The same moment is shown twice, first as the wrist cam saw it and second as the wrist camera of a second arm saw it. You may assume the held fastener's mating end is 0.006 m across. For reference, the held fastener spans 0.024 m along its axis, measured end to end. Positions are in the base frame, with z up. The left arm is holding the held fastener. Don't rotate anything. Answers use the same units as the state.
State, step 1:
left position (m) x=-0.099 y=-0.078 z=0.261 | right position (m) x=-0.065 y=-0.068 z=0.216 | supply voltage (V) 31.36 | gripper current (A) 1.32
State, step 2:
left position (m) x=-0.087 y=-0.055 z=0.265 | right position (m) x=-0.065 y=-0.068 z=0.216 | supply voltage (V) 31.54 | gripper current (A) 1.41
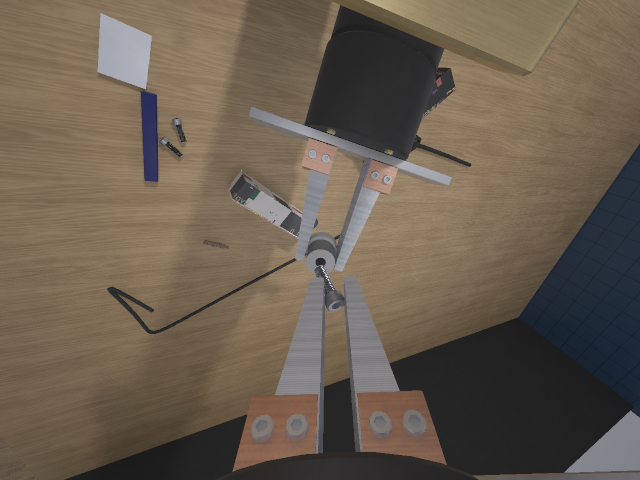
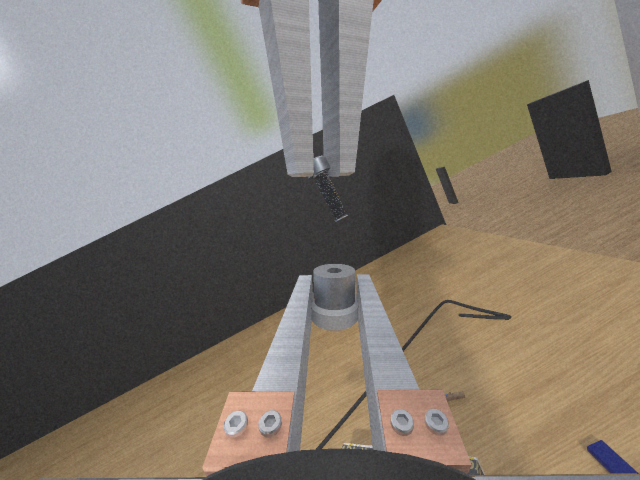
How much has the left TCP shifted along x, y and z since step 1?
x=0.012 y=0.023 z=0.004

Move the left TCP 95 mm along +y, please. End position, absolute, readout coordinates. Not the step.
x=-0.087 y=0.040 z=0.265
